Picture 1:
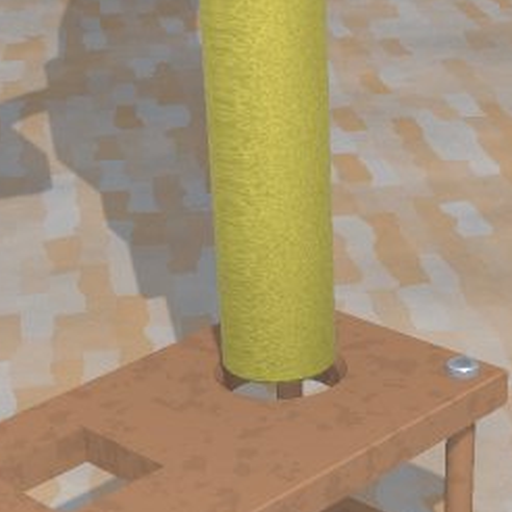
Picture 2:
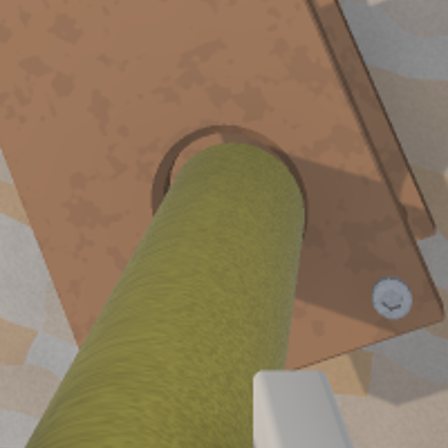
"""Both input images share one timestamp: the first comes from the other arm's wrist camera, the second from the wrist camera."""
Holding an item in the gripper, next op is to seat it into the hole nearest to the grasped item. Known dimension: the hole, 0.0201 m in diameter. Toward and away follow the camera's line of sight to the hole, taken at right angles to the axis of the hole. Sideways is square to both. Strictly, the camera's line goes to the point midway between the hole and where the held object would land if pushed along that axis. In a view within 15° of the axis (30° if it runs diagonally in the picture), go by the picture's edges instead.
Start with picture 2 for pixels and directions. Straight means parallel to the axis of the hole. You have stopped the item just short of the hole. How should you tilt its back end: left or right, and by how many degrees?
Left, 2°
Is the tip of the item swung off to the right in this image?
No.
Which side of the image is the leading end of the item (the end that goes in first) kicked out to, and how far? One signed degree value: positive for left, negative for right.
2°
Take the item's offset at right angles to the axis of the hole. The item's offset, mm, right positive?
1.3 mm
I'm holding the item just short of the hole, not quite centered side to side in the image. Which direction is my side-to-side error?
Rightward.
